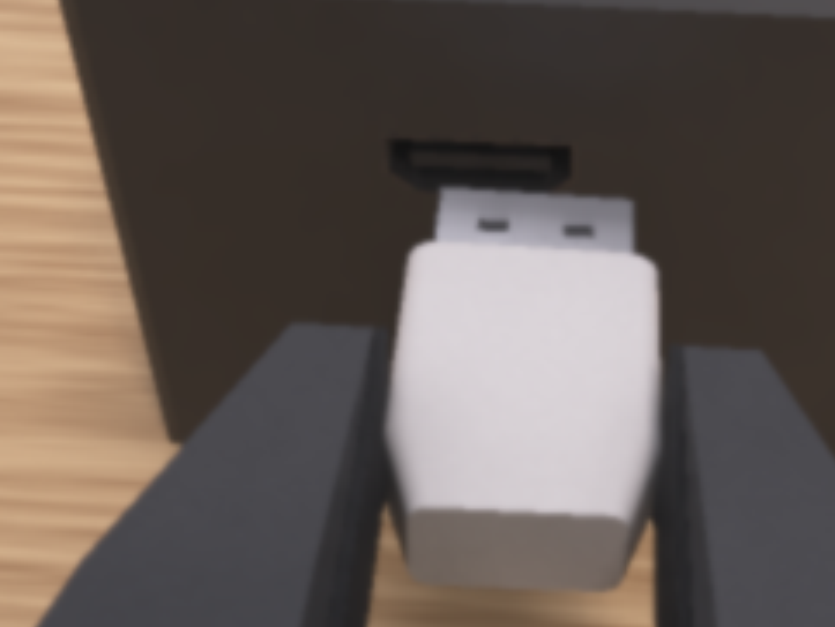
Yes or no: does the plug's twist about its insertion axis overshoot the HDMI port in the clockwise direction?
Yes

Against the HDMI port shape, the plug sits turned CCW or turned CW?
CW

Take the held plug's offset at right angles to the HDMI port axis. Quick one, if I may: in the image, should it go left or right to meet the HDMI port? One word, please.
left

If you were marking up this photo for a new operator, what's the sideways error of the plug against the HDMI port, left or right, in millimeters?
Right, 5 mm

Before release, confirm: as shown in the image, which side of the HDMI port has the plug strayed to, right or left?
Right

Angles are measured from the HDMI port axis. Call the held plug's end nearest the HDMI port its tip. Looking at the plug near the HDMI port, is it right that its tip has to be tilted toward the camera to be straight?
Yes

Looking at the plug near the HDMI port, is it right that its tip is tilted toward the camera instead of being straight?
No

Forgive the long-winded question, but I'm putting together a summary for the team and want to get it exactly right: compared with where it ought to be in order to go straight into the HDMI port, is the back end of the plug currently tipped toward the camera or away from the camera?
Toward

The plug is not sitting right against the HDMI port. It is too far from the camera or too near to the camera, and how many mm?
Too near to the camera, by 4 mm.

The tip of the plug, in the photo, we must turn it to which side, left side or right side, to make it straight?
right

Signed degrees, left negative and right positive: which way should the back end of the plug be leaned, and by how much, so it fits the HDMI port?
-2°

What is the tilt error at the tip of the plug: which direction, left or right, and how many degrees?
Left, 2°
